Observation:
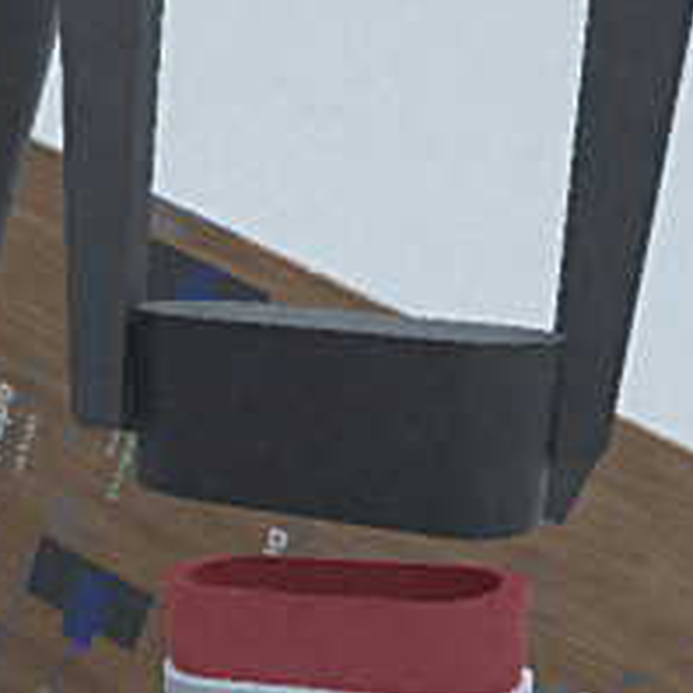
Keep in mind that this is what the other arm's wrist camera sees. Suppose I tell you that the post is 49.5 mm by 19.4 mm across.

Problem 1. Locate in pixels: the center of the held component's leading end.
(330, 496)
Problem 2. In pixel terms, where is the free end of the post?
(339, 576)
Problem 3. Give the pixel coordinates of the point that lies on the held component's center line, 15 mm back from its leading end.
(339, 379)
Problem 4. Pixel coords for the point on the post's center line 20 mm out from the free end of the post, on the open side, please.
(335, 427)
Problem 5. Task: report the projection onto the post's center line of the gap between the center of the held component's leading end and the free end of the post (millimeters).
11.4
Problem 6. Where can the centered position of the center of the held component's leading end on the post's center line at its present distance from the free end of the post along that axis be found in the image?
(337, 492)
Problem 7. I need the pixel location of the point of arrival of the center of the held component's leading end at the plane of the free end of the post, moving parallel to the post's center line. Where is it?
(332, 581)
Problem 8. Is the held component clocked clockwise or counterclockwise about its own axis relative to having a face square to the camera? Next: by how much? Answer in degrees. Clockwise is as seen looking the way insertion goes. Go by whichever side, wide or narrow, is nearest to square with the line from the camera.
17 degrees clockwise
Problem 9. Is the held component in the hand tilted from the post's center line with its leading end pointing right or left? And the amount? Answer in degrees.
5 degrees left
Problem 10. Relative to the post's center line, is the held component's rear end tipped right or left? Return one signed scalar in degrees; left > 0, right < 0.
-5
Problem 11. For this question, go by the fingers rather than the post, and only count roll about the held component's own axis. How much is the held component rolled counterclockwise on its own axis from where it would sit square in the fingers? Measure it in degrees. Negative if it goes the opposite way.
-15
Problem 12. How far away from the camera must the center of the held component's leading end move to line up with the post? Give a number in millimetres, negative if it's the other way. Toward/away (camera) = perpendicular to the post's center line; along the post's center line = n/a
2.7
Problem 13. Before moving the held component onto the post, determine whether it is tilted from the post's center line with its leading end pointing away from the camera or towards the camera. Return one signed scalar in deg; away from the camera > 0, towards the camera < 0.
4
